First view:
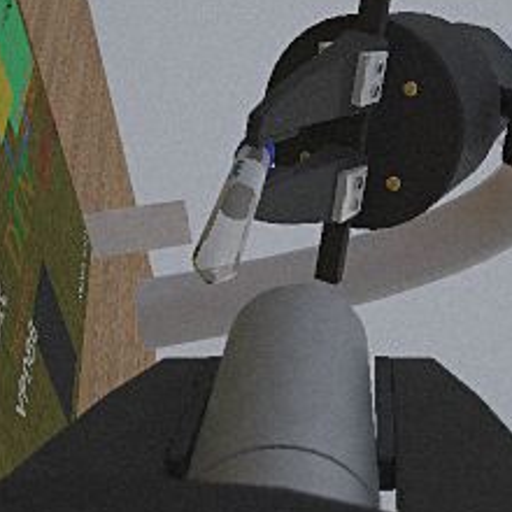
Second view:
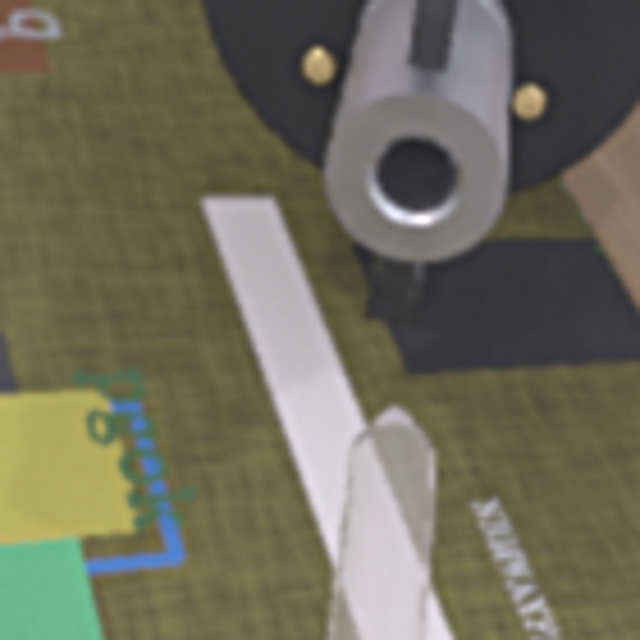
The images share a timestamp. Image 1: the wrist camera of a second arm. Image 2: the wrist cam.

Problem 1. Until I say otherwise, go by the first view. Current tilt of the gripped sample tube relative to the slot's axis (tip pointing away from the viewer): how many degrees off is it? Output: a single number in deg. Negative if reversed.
1
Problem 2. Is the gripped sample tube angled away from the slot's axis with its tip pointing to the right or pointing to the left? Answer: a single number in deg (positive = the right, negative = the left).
1
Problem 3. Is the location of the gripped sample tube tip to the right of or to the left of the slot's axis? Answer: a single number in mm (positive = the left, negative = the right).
17
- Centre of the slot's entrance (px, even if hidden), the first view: (297, 349)
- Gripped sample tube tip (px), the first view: (209, 278)
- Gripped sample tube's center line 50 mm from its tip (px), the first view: (241, 191)
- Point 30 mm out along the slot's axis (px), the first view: (305, 271)
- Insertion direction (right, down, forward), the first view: [0.04, 0.23, -0.97]
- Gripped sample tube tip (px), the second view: (395, 415)
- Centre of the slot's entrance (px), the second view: (415, 179)
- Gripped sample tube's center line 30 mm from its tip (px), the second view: (381, 593)
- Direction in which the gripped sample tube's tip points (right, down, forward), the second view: [-0.01, -0.60, 0.80]
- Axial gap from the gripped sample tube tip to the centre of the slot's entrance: 24 mm
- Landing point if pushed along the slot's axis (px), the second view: (409, 307)
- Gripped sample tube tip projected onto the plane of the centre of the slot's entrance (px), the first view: (183, 342)
